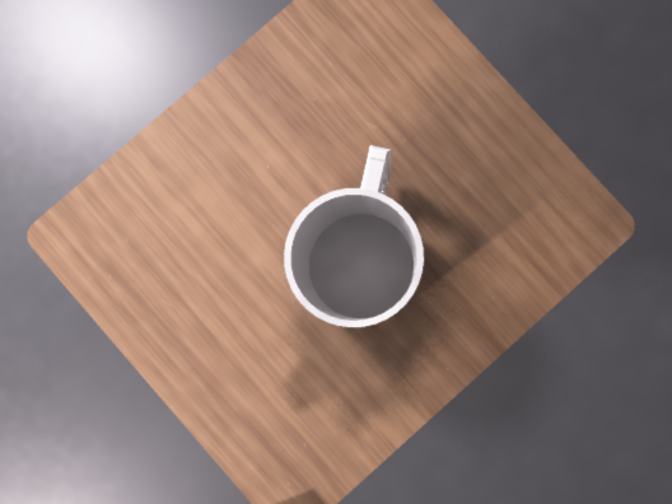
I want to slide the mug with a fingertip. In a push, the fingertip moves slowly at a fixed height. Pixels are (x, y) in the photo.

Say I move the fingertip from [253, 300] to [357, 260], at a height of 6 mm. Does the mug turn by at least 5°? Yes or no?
No
